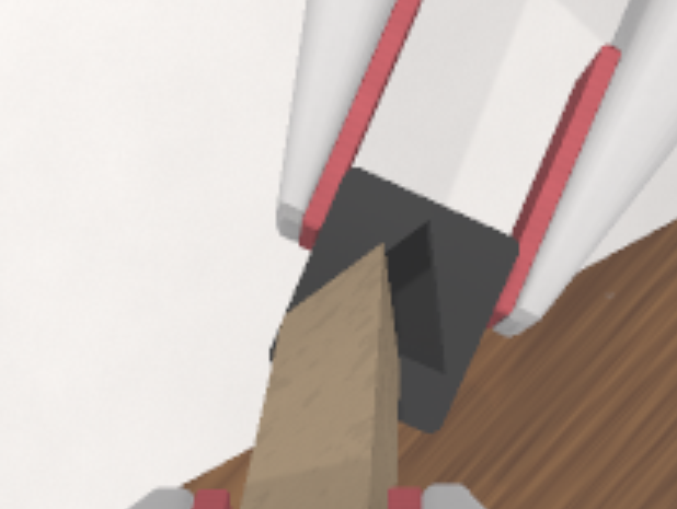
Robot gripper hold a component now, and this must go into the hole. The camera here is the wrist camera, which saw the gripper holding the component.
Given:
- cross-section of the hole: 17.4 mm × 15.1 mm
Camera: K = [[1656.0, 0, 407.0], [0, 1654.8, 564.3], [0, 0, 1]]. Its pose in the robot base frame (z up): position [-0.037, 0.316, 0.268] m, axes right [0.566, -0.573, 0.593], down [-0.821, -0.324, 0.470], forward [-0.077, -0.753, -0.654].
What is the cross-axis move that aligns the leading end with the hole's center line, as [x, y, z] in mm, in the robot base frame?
[2.8, -2.3, 2.3]
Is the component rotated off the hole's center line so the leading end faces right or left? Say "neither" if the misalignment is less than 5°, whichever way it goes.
neither
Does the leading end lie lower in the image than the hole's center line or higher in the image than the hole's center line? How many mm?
0.5 mm lower
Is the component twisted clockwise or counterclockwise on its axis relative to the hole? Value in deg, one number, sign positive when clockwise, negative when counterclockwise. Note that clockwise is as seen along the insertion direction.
-1
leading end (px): [355, 308]
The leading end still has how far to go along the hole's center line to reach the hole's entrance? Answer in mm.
Unclear when looking along the axis: roughly 0 to 9 mm. A look from the side would help.
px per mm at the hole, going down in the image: 9.0
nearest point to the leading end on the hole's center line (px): [393, 303]
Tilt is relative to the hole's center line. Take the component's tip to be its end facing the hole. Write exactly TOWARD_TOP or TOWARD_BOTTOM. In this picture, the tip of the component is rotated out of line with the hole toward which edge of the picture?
TOWARD_TOP
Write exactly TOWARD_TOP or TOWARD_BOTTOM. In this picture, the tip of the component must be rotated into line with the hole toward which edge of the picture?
TOWARD_BOTTOM
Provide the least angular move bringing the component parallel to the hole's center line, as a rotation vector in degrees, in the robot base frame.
[-7, 8, -8]
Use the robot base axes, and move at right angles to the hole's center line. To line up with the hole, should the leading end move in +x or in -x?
+x
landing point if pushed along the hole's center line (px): [355, 307]
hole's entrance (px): [393, 302]
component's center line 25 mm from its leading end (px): [347, 386]
